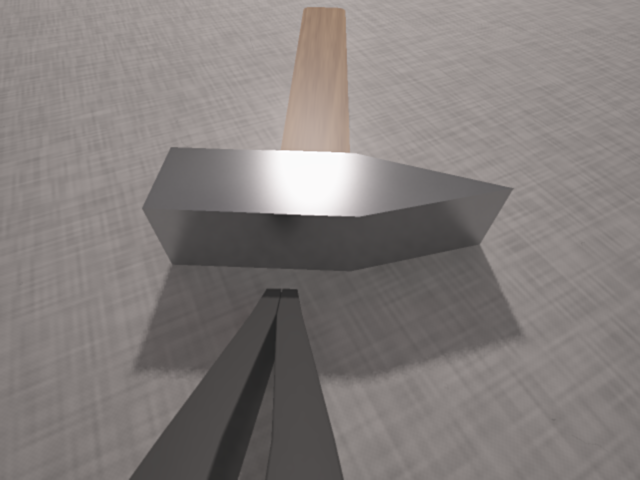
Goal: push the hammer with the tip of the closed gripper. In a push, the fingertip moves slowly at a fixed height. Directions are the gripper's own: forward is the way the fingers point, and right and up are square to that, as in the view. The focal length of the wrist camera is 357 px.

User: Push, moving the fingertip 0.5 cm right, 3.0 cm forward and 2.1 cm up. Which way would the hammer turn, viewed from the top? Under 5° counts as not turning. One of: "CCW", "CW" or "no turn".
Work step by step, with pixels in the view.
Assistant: The push goes from (282, 307) to (302, 220).
In the view, it goes mostly up.
The center of mass is at (303, 197). Projected to the push's height, it's at (303, 213).
The push's line passes through the center of mass.
Pushing up, through the center of mass, slides it with almost no turn.
Answer: no turn

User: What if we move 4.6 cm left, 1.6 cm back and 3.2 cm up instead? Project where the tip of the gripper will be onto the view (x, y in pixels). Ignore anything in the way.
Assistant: (86, 217)
